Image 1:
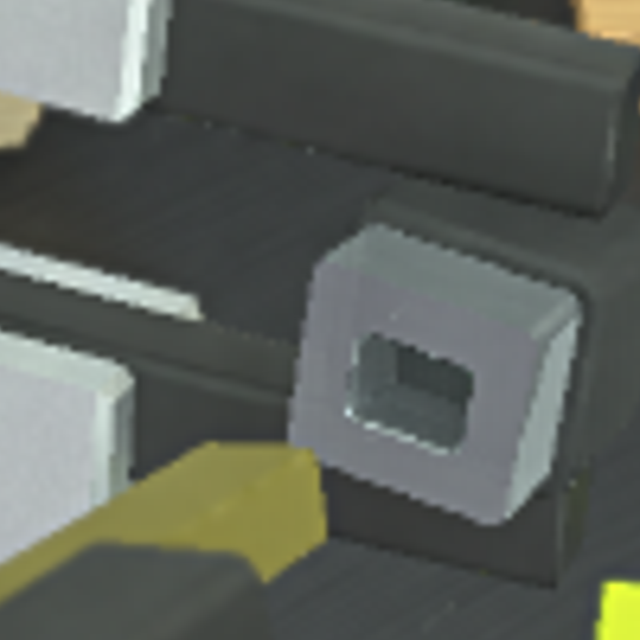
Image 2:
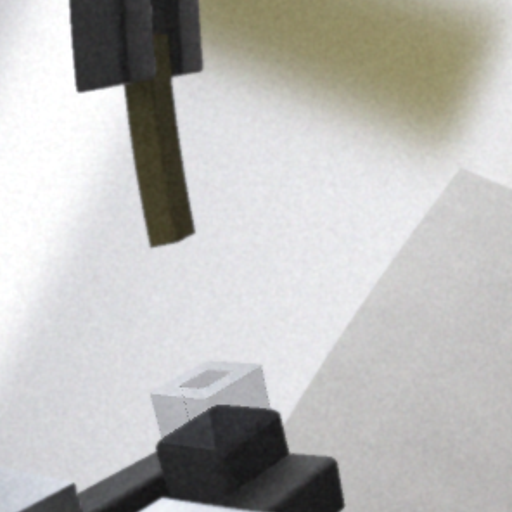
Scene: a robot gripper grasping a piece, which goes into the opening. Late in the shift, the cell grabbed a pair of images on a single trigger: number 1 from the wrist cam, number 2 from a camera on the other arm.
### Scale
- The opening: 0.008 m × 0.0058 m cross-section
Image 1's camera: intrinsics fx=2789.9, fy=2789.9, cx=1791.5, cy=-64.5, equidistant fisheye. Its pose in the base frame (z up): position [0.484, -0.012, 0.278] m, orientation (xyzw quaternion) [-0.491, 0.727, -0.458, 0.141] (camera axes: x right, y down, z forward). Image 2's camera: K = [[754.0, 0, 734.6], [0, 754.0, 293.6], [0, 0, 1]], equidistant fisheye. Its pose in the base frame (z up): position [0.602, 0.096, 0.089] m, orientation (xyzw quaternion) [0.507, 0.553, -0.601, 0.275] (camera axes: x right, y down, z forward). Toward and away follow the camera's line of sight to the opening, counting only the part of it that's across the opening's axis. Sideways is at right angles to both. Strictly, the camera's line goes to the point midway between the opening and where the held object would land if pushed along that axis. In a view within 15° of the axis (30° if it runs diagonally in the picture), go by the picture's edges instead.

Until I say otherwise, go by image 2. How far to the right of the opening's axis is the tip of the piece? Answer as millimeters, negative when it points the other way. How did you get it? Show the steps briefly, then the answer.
Tip at x=173, y=240, opening at x=205, y=378
Gap along the axis ≈ 22.5 mm
Pushed straight in, it lands at x=198, y=378
Its miss has a component of 7.6 px left
Scale that way ≈ 5.76 px/mm
Offset = 7.6 / 5.76 = 1.3 mm
Answer: -1.3
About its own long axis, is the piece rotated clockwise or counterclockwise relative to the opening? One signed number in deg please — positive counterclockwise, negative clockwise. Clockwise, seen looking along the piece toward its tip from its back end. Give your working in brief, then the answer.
Across its tip, its midline runs from x=159, y=243 to x=187, y=237
Matched to the opening, that would run from x=162, y=241 to x=184, y=238
So it's rolled about 19° counterclockwise
Answer: 19
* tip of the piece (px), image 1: x=262, y=493
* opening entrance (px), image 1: x=409, y=394
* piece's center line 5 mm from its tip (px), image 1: x=221, y=519
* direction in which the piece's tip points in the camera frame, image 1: [-0.04, -0.10, 0.99]
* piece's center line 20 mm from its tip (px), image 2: x=151, y=112
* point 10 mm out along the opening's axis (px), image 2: x=193, y=318
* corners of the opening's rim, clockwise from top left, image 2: x=178, y=386, x=208, y=369, x=232, y=371, x=202, y=388
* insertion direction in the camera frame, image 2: [0.01, 0.97, 0.25]
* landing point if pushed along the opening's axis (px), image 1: x=410, y=368
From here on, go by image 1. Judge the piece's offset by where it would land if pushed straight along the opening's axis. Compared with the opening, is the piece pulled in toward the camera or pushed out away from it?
Pulled in
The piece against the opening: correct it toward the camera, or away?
away
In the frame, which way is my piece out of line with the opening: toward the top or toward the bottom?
top
